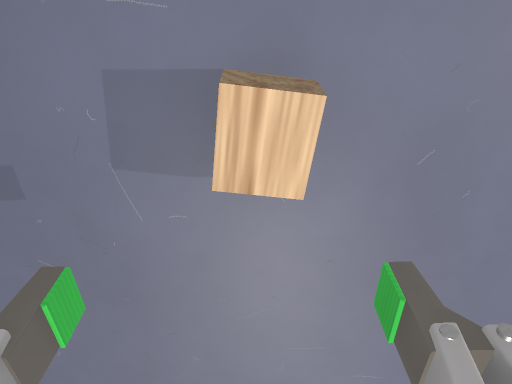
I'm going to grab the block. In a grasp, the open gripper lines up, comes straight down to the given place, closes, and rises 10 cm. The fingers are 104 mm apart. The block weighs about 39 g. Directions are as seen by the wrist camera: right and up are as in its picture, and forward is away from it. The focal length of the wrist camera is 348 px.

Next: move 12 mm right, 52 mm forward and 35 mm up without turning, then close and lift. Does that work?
Yes.

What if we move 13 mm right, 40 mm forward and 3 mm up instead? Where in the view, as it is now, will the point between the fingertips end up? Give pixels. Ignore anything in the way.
(262, 255)

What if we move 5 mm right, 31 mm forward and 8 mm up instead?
(245, 248)

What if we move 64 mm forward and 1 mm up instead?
(237, 250)

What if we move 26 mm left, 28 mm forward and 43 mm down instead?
(172, 369)
